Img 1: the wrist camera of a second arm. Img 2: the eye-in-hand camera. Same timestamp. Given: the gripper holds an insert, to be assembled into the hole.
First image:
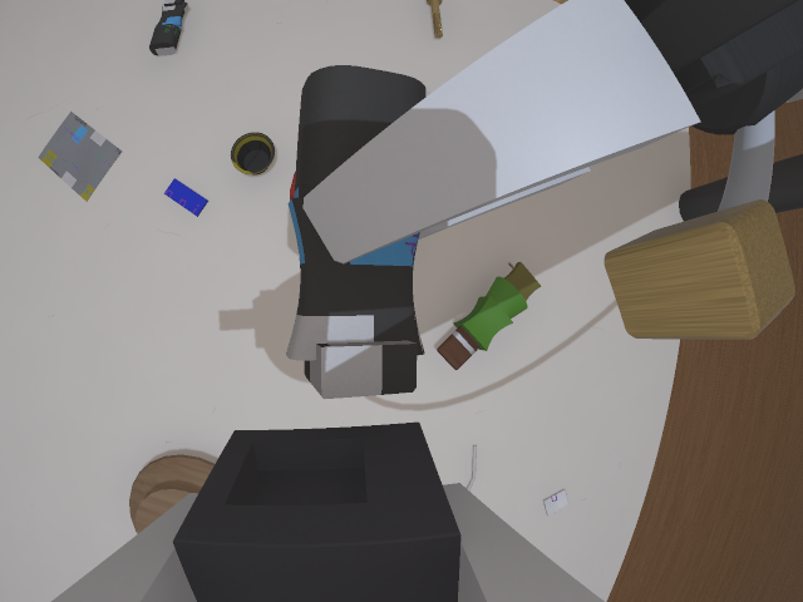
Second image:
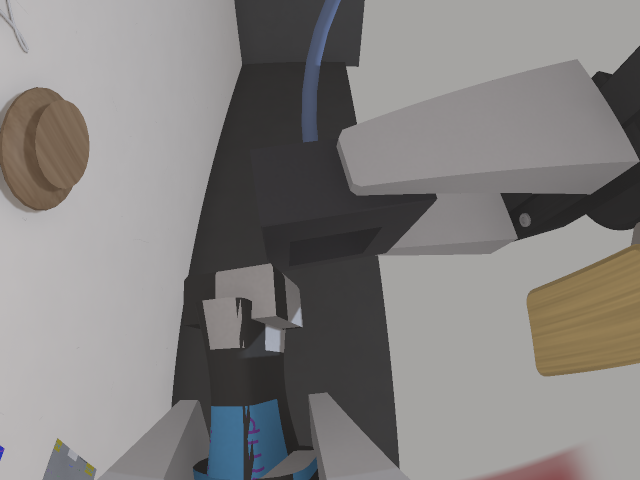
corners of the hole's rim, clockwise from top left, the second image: (290, 242), (382, 226), (362, 253), (289, 266)
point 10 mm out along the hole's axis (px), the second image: (340, 288)
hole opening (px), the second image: (331, 248)

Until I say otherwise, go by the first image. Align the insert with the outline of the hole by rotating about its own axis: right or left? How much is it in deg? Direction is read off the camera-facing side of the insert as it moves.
left, 16.4°

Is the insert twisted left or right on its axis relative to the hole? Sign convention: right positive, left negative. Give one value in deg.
16.4
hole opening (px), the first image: (301, 468)

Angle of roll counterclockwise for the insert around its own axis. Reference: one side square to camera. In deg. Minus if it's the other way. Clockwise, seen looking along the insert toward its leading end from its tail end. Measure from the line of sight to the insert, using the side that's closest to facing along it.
16.6

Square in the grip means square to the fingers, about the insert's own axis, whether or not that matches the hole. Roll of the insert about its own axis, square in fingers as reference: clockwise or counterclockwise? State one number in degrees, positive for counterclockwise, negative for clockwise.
16.4
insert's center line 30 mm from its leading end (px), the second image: (256, 431)

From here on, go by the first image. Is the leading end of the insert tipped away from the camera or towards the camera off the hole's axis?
towards

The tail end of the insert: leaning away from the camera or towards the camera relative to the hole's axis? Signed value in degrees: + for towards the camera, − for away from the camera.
-5.8
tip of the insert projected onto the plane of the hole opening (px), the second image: (240, 251)
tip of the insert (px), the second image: (245, 281)
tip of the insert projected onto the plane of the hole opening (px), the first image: (358, 415)
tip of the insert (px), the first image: (356, 385)

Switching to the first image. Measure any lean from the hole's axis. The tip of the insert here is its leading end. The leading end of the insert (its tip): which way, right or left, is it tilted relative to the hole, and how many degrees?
Left, 4.2°
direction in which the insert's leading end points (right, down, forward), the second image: [-0.10, -0.92, 0.37]
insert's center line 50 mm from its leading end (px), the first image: (360, 138)

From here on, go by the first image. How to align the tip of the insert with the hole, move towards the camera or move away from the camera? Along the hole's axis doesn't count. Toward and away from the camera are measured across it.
towards

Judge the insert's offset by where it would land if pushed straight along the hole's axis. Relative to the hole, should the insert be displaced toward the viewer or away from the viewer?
Toward the viewer
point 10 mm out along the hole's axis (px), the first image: (293, 413)

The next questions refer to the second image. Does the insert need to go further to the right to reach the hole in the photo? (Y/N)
Y
